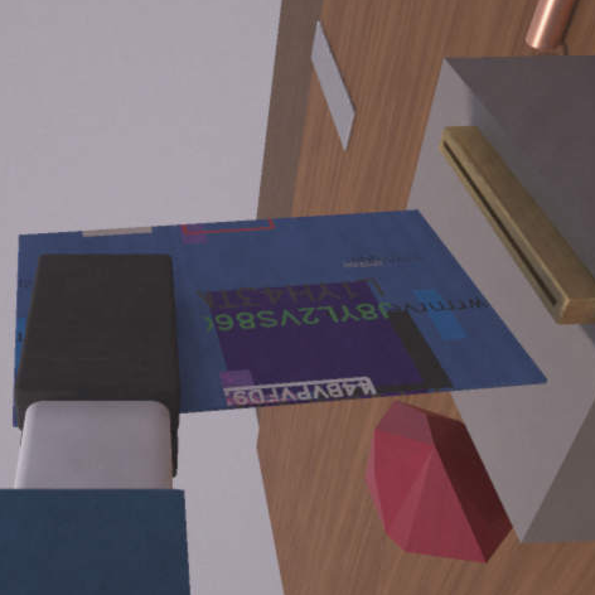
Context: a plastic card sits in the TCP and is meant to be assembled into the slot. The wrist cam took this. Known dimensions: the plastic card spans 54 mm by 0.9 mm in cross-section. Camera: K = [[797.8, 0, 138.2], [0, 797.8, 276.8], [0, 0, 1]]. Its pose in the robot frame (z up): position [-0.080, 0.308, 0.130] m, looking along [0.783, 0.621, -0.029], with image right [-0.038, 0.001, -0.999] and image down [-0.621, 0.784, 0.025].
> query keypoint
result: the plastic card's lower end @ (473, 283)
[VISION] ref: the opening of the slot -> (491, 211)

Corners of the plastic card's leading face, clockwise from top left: (421, 212), (544, 373), (542, 377), (420, 216)
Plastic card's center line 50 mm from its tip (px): (212, 302)
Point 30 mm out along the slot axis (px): (335, 215)
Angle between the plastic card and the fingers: 84°
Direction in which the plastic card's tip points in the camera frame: [0.99, -0.07, 0.08]
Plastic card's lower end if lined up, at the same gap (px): (468, 212)
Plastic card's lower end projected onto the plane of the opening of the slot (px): (496, 283)
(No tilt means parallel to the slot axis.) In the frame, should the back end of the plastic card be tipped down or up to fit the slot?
up
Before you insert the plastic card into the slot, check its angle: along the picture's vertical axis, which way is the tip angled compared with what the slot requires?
Up
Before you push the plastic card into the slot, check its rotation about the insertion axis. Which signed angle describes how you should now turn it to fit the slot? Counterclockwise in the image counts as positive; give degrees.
-3°
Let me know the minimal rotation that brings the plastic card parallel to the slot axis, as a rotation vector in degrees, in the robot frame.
[0, 4, 0]
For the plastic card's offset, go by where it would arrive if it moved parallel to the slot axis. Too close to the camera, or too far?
Too close.
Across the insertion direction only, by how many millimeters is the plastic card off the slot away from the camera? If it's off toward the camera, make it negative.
-1.7 mm
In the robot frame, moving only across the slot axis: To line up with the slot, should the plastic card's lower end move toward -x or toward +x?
+x
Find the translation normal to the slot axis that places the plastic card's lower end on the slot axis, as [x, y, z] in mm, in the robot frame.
[9.5, -9.9, 0.0]
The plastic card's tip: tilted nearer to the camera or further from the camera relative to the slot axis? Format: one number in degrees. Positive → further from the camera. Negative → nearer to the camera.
3
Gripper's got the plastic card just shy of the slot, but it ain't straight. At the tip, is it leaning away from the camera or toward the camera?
Away
